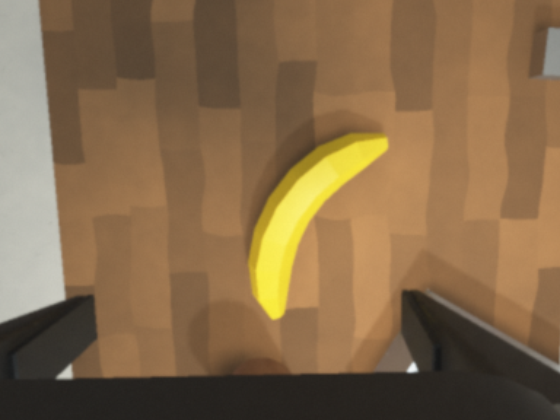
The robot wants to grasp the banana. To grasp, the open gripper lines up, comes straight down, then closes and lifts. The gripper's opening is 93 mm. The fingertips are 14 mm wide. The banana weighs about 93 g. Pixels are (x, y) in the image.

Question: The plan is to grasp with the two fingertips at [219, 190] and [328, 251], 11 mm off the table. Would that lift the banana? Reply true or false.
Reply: true
